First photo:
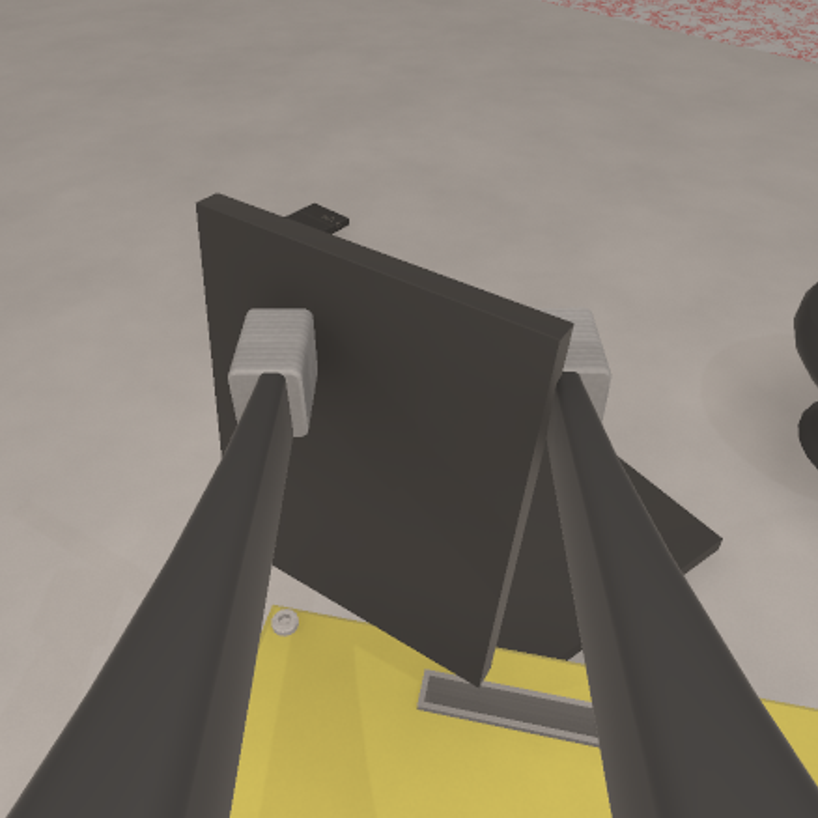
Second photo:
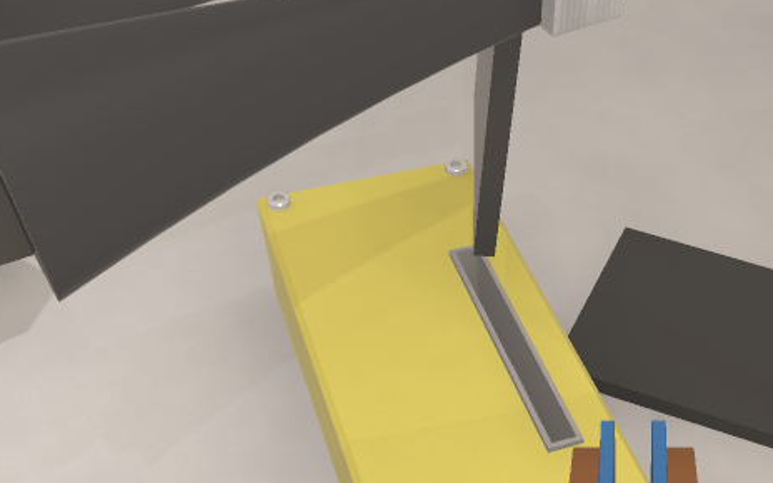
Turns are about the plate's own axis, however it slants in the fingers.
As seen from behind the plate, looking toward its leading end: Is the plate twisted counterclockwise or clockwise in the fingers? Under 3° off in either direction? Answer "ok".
Clockwise
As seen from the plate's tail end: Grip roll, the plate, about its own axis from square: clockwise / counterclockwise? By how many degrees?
31.1° clockwise
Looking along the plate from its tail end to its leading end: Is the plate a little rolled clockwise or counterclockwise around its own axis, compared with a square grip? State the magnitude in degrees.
31.1° clockwise
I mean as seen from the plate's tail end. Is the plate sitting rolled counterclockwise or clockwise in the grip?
Clockwise
